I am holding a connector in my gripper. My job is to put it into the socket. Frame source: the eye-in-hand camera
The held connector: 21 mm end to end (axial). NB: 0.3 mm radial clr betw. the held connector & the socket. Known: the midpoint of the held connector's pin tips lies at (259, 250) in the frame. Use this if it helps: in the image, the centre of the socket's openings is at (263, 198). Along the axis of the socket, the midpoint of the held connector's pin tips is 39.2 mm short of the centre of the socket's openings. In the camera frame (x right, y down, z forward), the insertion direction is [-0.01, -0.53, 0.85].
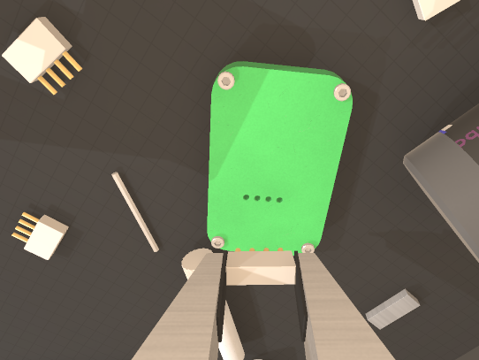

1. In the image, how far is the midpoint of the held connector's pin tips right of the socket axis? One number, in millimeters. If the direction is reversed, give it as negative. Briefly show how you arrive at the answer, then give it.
Leading end at (259, 250), socket at (263, 198)
Gap along the axis ≈ 39.2 mm
Pushed straight in, it lands at (258, 196)
Its miss has a component of 4.7 px left
Scale that way ≈ 2.21 px/mm
Offset = 4.7 / 2.21 = 2.1 mm
Final answer: -2.1
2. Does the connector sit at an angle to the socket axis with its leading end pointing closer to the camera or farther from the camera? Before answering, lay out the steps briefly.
Leading end at (259, 250)
20 mm back along its center line: (260, 275)
If it were straight, that would be at (259, 290)
The difference has a component of 13.4 px closer to the camera
At about 2.39 px/mm, that's 13.4 / 2.39 = 5.6 mm
Its back end leans asin(5.6 / 20) = 16° that way, so its leading end points farther from the camera
Final answer: farther
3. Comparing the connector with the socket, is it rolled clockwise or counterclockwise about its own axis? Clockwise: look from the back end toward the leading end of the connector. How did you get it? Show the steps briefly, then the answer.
Across its leading end, its midline runs from (235, 250) to (282, 250)
Matched to the socket, that would run from (235, 248) to (282, 252)
So it's rolled about 6° counterclockwise
Final answer: counterclockwise
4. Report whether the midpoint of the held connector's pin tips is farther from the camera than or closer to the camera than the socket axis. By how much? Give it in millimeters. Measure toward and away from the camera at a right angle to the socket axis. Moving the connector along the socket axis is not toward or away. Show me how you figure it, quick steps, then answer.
Leading end at (259, 250), socket at (263, 198)
Gap along the axis ≈ 39.2 mm
Pushed straight in, it lands at (258, 196)
Its miss has a component of 3.1 px closer to the camera
Scale that way ≈ 1.91 px/mm
Offset = 3.1 / 1.91 = 1.6 mm
Final answer: closer, 1.6 mm
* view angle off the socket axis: 30 degrees
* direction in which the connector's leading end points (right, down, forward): [-0.02, -0.27, 0.96]
